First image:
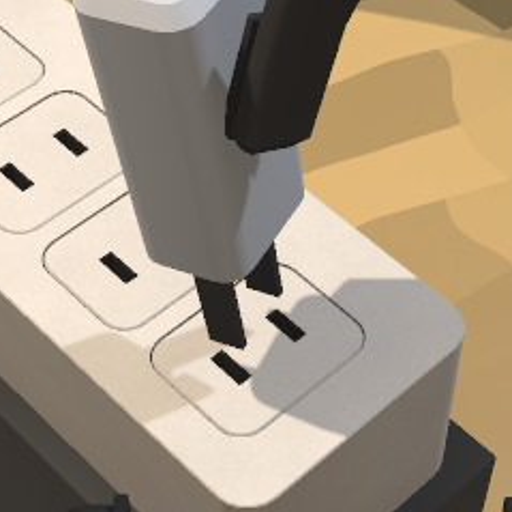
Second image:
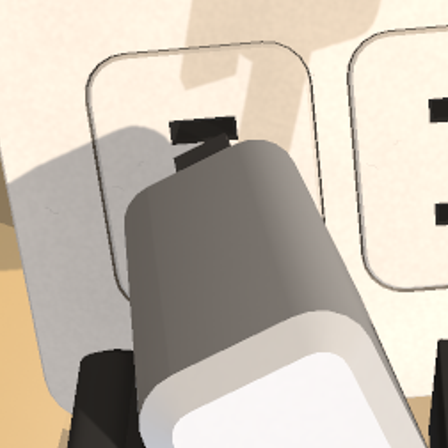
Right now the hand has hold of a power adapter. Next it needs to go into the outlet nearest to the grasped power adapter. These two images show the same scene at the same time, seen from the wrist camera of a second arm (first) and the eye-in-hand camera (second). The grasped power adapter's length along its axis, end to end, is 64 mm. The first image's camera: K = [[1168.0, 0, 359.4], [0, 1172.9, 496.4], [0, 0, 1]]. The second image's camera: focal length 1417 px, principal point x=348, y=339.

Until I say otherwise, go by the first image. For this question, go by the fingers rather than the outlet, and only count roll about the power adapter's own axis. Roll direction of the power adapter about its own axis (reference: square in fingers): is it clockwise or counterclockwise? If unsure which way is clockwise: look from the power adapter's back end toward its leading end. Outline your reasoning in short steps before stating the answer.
Across its leading end, its midline runs from x=230, y=311 to x=263, y=322
Square in the fingers, that would run from x=236, y=306 to x=258, y=327
So it's rolled about 25° counterclockwise
Answer: Counterclockwise
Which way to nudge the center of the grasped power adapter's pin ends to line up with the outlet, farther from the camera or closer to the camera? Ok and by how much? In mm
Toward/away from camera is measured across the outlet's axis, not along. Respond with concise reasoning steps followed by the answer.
The first image: leading end at x=247, y=316, outlet at x=258, y=346
The second image: leading end at x=227, y=198, outlet at x=210, y=182
Let g be the gap along the axis, d the offset away from the first image's camera, and s the offset to the right in the first image
s ≈ -1.5 mm
In the first image it looks 4.9 mm out along the axis: 0.59 g + 0.81 d = 4.9
In the second image it looks 2.2 mm across the axis (right is positive): 0.93 d - 0.36 s = 2.2
Solving: g = 5.9 mm, d = 1.8 mm
Answer: Closer, 1.8 mm
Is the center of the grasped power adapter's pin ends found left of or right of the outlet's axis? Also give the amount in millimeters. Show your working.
Leading end at x=247, y=316, outlet at x=258, y=346
Gap along the axis ≈ 5.9 mm
Pushed straight in, it lands at x=249, y=338
Its miss has a component of 8.7 px left
Scale that way ≈ 5.85 px/mm
Offset = 8.7 / 5.85 = 1.5 mm
Answer: Left, 1.5 mm
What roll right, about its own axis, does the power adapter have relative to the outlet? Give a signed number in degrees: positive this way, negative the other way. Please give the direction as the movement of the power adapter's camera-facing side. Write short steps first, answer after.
Across its leading end, its midline runs from x=230, y=311 to x=263, y=322
Matched to the outlet, that would run from x=234, y=307 to x=259, y=326
So it's rolled about 19° right
Answer: +19
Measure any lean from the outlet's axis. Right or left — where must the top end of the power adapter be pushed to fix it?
It must be pushed to the right.
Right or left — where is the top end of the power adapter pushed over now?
It is pushed over to the left.
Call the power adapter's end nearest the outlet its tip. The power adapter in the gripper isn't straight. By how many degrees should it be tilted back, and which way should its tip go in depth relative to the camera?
7°, tip away from the camera
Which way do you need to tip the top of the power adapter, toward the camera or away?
toward
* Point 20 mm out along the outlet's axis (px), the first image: x=252, y=269
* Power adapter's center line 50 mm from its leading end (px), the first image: x=190, y=52
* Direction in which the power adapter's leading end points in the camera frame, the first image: [0.07, 0.57, 0.82]
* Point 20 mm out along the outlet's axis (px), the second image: x=197, y=247
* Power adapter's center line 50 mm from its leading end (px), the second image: x=283, y=402
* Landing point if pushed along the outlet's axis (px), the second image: x=230, y=180
